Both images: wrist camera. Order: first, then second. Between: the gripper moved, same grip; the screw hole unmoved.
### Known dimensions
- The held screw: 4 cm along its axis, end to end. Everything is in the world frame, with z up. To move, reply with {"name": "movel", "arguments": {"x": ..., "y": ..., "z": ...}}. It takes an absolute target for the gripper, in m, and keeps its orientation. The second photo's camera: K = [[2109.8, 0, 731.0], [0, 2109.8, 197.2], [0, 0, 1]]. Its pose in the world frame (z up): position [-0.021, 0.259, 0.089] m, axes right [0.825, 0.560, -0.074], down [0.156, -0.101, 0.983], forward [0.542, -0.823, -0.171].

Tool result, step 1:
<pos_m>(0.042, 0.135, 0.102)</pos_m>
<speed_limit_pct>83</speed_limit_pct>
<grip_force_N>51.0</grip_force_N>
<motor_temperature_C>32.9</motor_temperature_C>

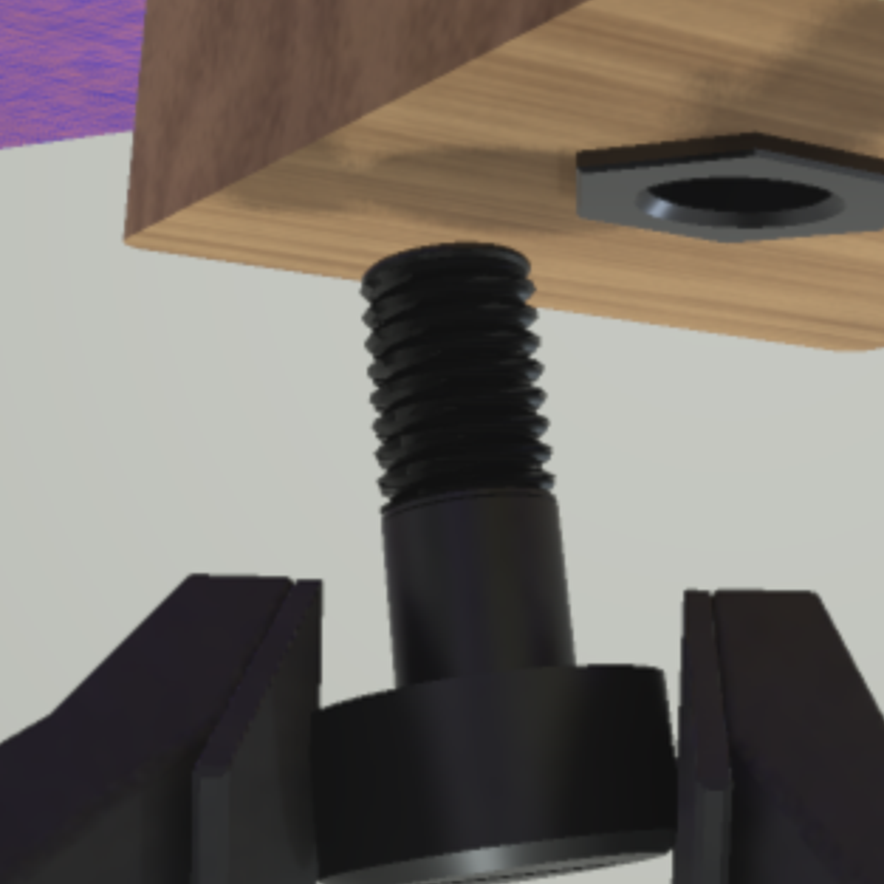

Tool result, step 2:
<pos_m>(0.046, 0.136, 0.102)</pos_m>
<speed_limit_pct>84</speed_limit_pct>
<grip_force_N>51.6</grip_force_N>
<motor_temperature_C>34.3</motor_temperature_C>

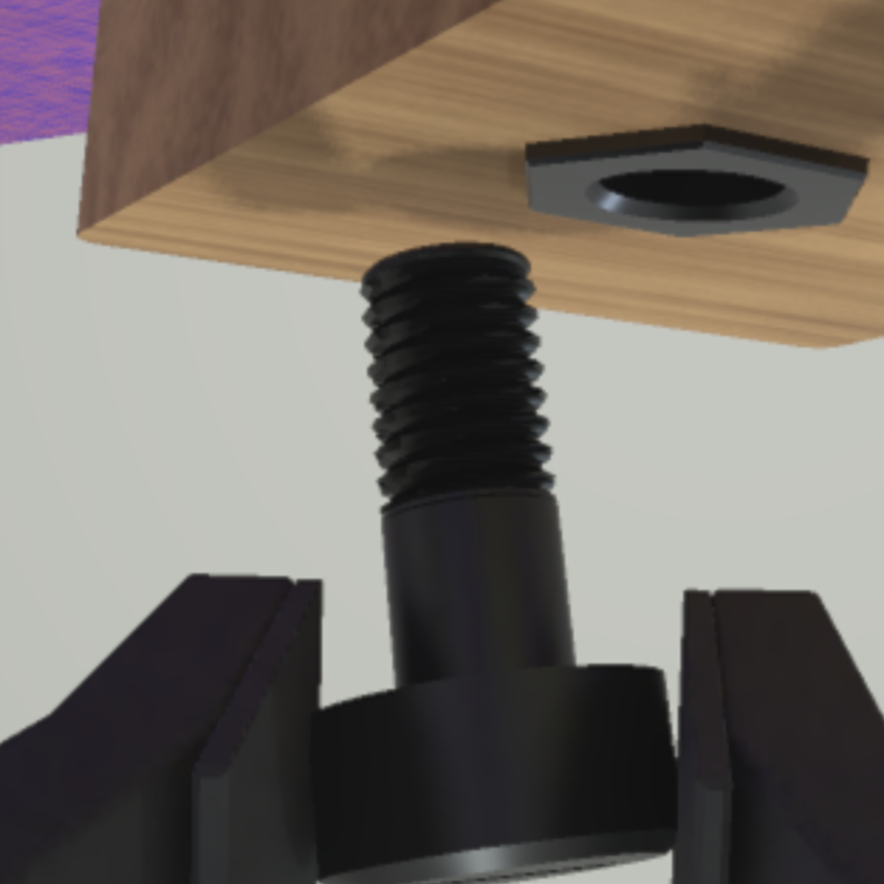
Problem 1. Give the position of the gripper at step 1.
(0.042, 0.135, 0.102)
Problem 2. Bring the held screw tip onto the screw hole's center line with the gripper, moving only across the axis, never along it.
{"name": "movel", "arguments": {"x": 0.060, "y": 0.145, "z": 0.101}}
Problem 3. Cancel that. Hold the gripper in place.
{"name": "movel", "arguments": {"x": 0.046, "y": 0.136, "z": 0.102}}
